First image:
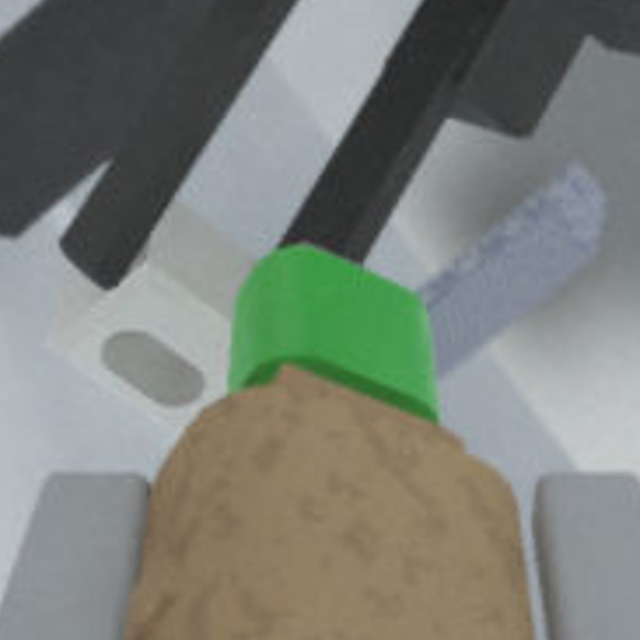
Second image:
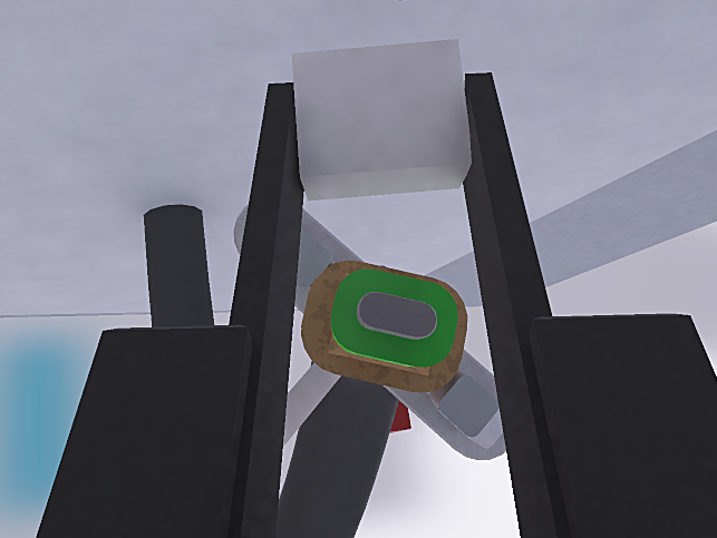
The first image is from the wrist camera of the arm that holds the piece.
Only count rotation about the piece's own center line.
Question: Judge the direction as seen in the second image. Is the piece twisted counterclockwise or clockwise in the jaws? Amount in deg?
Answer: 29 deg counterclockwise
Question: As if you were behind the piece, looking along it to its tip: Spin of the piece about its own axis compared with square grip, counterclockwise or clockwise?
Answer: Clockwise
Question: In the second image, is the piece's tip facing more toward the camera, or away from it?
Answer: Toward
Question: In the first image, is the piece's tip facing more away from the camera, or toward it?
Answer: Away
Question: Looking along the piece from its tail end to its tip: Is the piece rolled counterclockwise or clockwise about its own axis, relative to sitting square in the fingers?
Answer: Clockwise
